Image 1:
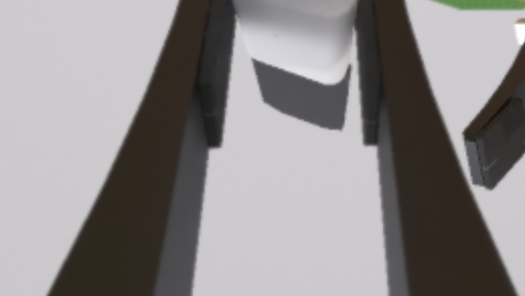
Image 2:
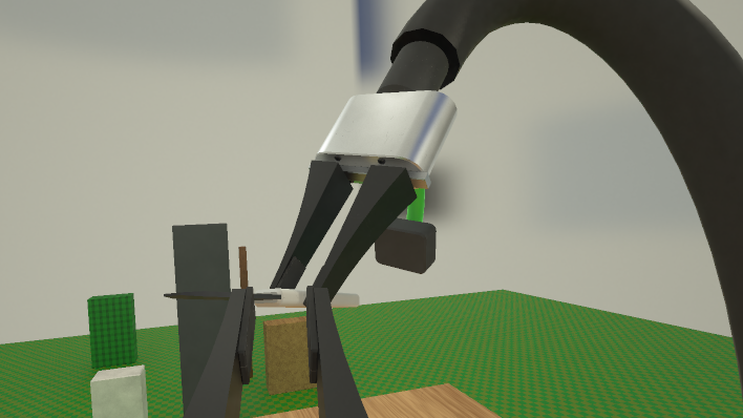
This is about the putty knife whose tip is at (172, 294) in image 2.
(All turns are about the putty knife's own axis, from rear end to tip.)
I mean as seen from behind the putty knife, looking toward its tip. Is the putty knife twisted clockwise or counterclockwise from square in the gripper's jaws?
Clockwise

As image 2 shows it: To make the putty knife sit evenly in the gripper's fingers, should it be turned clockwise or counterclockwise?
Clockwise

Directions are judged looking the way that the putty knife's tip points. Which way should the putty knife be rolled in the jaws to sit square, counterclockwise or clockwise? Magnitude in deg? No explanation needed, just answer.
20° counterclockwise

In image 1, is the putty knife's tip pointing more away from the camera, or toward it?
Away

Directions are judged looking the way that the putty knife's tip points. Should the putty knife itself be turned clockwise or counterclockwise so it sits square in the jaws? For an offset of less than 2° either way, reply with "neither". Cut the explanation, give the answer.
Counterclockwise
